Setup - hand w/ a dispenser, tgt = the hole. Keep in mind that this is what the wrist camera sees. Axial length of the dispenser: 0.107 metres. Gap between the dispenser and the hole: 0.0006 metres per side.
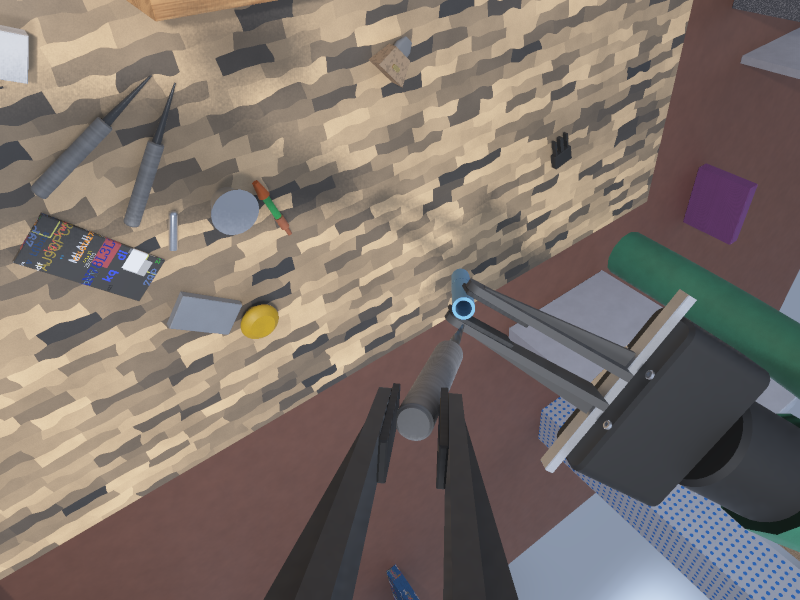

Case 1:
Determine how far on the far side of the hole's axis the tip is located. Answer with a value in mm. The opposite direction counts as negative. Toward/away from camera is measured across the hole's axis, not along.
6.3

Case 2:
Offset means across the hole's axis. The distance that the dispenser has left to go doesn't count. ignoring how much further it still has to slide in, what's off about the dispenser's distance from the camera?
it's too far

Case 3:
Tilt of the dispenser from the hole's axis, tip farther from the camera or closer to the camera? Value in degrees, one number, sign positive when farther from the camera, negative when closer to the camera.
2.4

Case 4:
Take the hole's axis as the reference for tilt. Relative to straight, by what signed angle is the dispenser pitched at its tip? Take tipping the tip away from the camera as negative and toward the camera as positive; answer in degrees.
-2.4°

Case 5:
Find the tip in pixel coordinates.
(463, 325)

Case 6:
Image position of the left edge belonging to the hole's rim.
(455, 309)

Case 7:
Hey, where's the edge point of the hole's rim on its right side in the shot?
(471, 307)

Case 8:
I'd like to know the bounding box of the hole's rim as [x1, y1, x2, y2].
[455, 300, 471, 316]

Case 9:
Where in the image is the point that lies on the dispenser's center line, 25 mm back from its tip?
(455, 340)

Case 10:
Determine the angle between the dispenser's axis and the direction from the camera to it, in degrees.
16.4

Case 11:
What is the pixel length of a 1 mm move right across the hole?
2.2

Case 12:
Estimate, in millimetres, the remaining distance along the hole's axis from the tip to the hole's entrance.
Hard to tell when looking along the axis: probably 0 to 21 mm. A side view would help.

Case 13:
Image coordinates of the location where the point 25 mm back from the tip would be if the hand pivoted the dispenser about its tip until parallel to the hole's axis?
(464, 342)

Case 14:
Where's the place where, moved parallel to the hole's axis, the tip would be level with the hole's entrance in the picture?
(462, 321)
